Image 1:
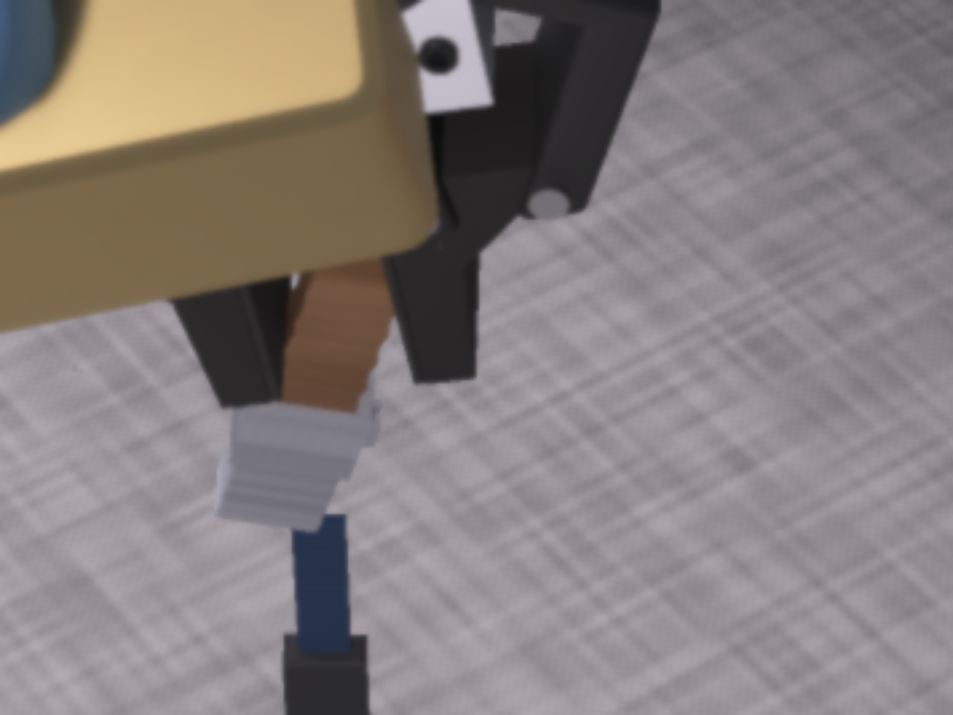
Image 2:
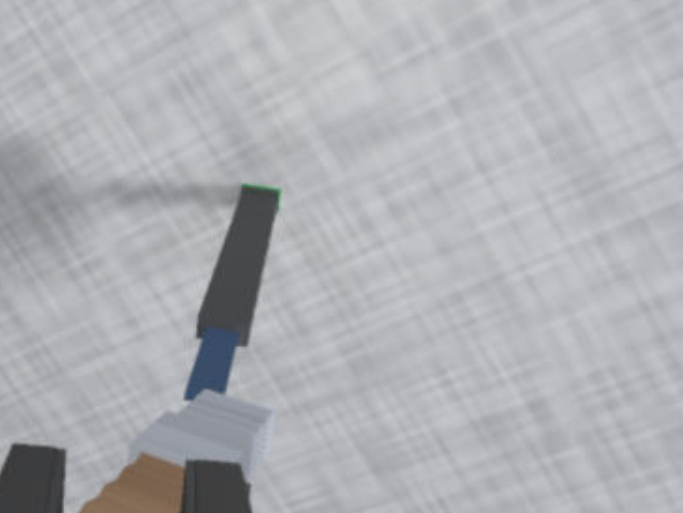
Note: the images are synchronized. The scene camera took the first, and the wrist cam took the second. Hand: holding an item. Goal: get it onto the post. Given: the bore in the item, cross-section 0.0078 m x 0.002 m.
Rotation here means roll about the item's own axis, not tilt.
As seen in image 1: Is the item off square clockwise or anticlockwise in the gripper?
clockwise

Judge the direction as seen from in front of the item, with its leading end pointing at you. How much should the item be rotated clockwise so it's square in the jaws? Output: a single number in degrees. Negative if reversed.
3
